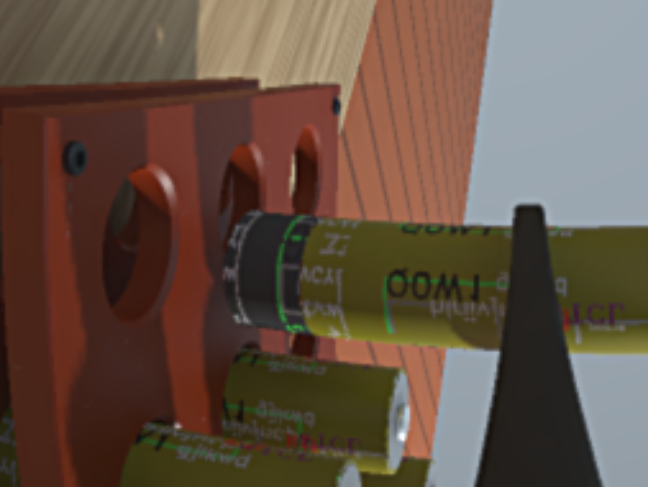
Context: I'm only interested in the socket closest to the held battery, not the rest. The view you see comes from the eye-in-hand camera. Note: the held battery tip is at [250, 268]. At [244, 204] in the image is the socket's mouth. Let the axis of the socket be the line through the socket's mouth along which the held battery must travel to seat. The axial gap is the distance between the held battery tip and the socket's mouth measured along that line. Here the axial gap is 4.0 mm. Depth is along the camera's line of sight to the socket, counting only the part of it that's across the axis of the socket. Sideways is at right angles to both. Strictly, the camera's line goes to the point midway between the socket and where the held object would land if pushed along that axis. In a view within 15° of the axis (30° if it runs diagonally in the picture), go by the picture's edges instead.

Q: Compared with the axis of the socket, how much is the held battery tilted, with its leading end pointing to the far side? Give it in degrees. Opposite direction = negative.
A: 7

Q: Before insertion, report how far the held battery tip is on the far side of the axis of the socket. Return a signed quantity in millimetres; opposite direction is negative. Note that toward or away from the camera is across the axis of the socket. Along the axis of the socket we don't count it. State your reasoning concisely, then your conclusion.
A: Leading end at [250, 268], socket at [244, 204]
Gap along the axis ≈ 4.0 mm
Pushed straight in, it lands at [229, 265]
Its miss has a component of 8.8 px to the near side
Scale that way ≈ 1.98 px/mm
Offset = 8.8 / 1.98 = 4.4 mm
=> -4.4

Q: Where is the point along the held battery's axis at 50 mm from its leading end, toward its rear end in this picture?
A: [532, 289]

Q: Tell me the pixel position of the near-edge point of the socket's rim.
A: [221, 199]

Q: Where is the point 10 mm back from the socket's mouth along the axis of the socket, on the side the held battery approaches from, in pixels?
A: [295, 209]

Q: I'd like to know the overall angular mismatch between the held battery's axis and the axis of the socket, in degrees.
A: 7°
